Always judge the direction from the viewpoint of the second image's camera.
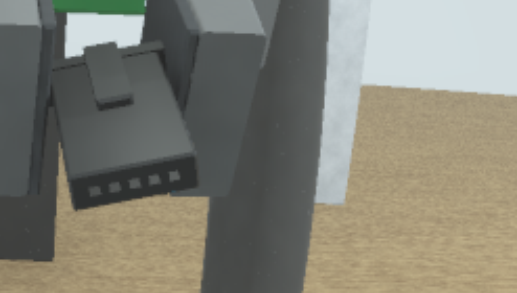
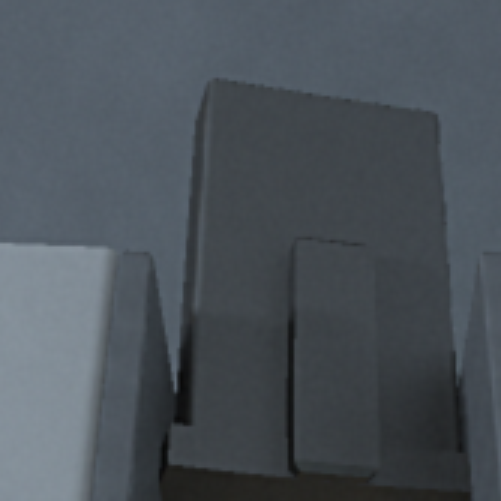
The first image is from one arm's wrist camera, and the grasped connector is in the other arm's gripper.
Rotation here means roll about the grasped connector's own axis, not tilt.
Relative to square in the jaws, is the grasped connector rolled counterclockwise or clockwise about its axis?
Clockwise
